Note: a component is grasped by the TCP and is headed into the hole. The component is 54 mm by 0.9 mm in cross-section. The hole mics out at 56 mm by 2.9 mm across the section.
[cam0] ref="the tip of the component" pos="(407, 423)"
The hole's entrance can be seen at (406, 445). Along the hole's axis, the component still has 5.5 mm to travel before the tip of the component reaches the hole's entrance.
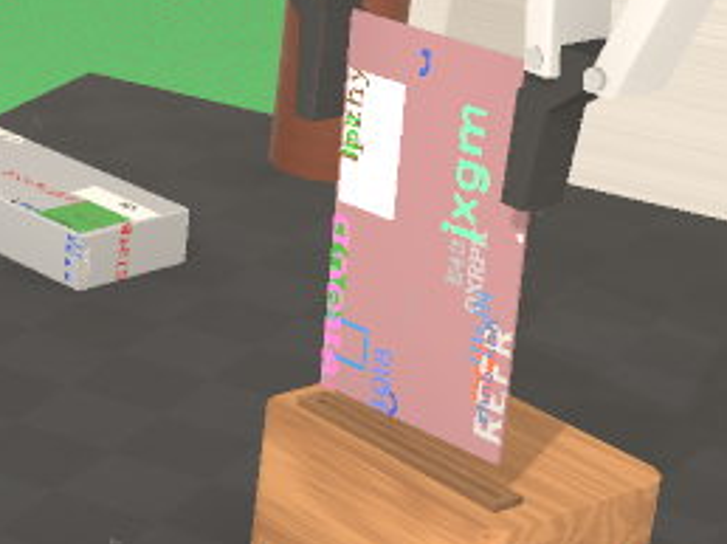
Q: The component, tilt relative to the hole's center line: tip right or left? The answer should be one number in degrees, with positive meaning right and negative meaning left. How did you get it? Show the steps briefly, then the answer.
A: Tip at (407, 423)
50 mm back along its center line: (428, 203)
If it were straight, that would be at (437, 207)
The difference has a component of 8.7 px left
At about 4.85 px/mm, that's 8.7 / 4.85 = 1.8 mm
Its top leans asin(1.8 / 50) = 2° that way, so its tip points right
=> 2

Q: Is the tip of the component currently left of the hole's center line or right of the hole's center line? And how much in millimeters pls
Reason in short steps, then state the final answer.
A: Tip at (407, 423), hole at (406, 445)
Gap along the axis ≈ 5.5 mm
Pushed straight in, it lands at (403, 445)
Its miss has a component of 2.6 px left
Scale that way ≈ 4.66 px/mm
Offset = 2.6 / 4.66 = 0.6 mm
=> 0.6 mm left

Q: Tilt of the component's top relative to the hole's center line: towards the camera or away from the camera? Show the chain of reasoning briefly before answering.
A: Tip at (407, 423)
50 mm back along its center line: (428, 203)
If it were straight, that would be at (437, 207)
The difference has a component of 2.7 px away from the camera
At about 1.59 px/mm, that's 2.7 / 1.59 = 1.7 mm
Its top leans asin(1.7 / 50) = 2° that way, so its tip points towards the camera
=> Away
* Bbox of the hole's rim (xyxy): [314, 396, 505, 497]
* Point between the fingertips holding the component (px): (423, 156)
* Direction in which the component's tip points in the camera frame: [-0.02, 0.93, 0.37]
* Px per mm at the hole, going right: 4.7
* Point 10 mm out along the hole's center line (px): (412, 403)
